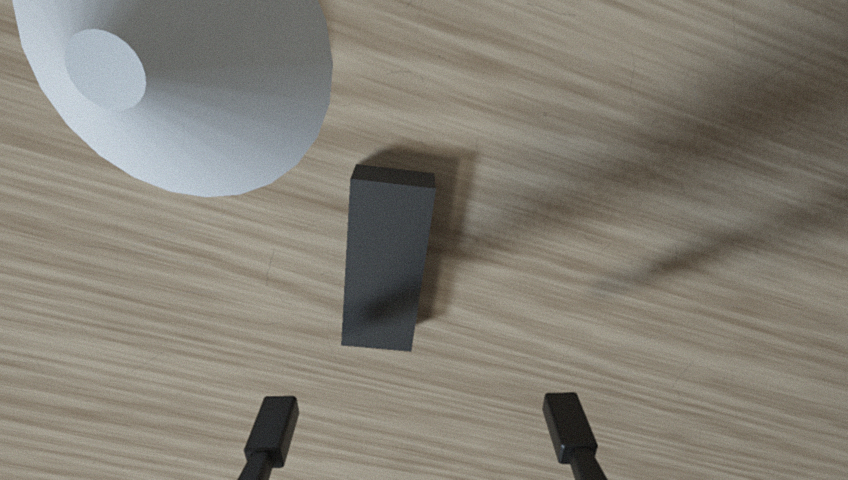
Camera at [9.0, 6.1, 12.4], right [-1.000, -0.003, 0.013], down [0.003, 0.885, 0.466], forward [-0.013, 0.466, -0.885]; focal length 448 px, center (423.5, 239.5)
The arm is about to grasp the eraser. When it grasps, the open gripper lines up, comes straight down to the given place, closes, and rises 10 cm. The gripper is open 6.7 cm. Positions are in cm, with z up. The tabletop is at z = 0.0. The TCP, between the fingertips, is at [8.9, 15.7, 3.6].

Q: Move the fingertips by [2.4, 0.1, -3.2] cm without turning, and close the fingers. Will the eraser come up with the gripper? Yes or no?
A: No

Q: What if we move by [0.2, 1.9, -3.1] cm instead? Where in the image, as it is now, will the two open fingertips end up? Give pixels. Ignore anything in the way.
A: [320, 375] and [509, 373]

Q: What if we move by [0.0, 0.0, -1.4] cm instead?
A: [309, 368] and [531, 365]

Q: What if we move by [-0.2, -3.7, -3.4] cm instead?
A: [315, 226] and [536, 224]

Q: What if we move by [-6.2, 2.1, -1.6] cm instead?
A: [508, 408] and [710, 405]

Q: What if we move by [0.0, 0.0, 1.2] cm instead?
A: [287, 442] and [554, 439]
